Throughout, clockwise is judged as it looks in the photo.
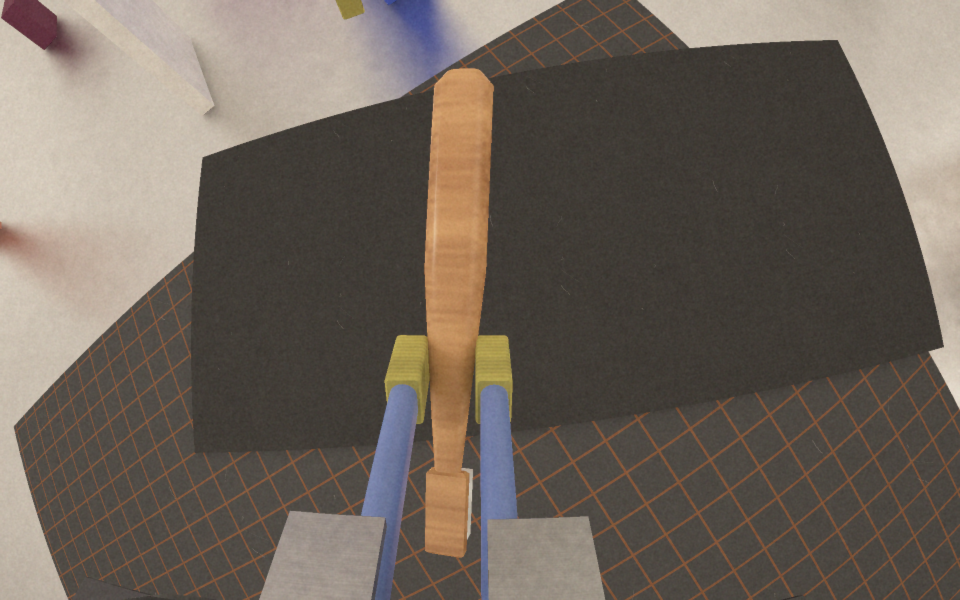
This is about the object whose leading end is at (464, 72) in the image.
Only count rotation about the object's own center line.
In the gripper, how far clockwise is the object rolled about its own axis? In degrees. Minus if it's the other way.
-12.2
